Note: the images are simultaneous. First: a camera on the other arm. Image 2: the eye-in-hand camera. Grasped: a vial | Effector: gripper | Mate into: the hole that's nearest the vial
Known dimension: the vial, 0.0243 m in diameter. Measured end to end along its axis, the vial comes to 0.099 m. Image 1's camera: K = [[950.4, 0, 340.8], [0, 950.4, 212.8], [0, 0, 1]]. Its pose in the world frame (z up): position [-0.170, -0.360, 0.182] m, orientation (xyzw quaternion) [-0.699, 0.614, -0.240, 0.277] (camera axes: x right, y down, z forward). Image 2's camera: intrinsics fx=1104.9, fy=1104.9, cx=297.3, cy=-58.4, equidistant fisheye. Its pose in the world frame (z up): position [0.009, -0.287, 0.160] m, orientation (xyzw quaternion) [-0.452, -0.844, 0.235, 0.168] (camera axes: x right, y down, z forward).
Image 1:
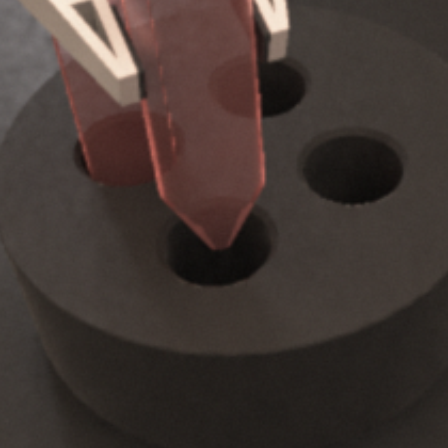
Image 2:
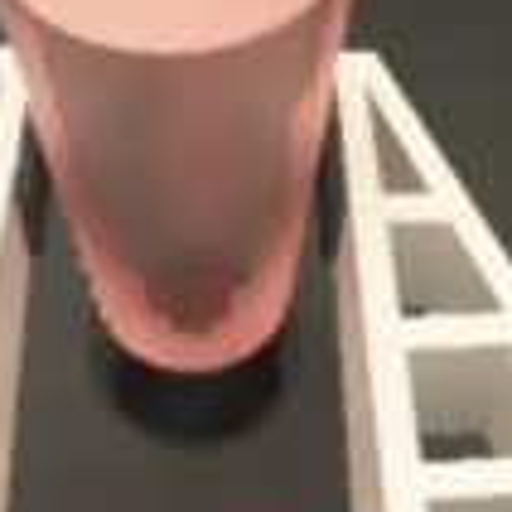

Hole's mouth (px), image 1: (217, 240)
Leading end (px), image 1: (219, 240)
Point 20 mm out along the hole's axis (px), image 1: (208, 184)
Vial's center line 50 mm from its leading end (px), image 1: (198, 84)
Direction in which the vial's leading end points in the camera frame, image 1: [-0.01, 0.67, 0.75]
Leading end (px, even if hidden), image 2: (195, 320)
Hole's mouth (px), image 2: (193, 346)
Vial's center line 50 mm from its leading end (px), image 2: (185, 187)
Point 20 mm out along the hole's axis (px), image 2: (190, 312)
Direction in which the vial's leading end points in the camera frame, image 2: [-0.07, 0.57, 0.82]
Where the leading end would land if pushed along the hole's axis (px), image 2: (195, 326)
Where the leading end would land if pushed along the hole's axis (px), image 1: (220, 248)

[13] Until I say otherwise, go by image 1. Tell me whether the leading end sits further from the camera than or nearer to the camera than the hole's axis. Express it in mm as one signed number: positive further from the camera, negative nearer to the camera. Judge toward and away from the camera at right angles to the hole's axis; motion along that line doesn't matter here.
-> -3

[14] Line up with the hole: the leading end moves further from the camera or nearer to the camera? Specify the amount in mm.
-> Further, 3 mm

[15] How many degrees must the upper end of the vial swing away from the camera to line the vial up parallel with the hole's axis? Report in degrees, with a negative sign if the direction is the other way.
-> 1
